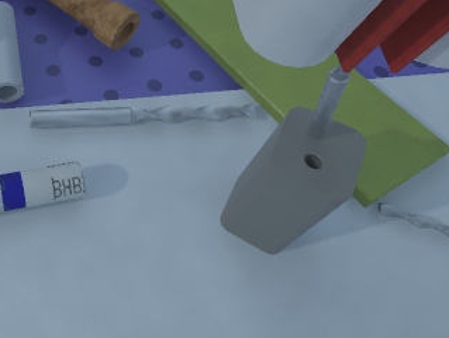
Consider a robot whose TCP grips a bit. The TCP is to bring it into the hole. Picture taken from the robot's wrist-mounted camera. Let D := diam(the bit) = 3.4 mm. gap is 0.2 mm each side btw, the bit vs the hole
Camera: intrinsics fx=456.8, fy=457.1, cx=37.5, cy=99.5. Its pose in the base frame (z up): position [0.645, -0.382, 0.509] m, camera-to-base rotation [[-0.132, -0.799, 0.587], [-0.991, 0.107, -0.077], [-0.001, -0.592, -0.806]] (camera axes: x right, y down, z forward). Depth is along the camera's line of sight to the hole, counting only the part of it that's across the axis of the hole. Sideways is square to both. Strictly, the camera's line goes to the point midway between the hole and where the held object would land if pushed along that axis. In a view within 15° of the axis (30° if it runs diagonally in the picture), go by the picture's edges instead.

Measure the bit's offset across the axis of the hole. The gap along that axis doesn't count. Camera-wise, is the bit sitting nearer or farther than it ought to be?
farther
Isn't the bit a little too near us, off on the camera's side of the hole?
No
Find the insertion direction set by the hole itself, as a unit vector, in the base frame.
[0.00, 0.00, -1.00]
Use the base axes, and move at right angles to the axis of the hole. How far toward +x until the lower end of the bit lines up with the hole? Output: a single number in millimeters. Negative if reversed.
-7
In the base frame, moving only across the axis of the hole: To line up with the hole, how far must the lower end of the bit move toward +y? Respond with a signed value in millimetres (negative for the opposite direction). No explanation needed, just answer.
+3
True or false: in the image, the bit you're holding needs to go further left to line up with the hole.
False
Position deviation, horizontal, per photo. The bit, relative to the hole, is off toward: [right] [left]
Left
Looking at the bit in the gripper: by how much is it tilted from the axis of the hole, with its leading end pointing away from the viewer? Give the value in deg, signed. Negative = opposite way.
+19
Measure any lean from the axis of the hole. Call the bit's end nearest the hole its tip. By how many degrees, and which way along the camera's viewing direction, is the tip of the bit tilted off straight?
19° away from the camera
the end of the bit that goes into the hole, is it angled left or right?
right
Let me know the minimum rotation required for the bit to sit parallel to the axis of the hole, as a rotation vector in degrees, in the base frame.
[20, 5, 0]
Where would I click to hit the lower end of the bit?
(314, 132)
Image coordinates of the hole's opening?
(313, 161)
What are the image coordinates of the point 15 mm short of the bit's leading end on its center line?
(327, 104)
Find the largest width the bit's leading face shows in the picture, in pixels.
17
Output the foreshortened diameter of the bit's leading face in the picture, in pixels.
13
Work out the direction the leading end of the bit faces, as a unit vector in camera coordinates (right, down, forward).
[0.33, 0.45, 0.83]
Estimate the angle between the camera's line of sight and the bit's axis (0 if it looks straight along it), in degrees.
25
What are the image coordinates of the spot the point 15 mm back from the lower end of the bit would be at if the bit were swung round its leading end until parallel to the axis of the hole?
(349, 94)
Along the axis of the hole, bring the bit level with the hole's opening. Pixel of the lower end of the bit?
(313, 134)
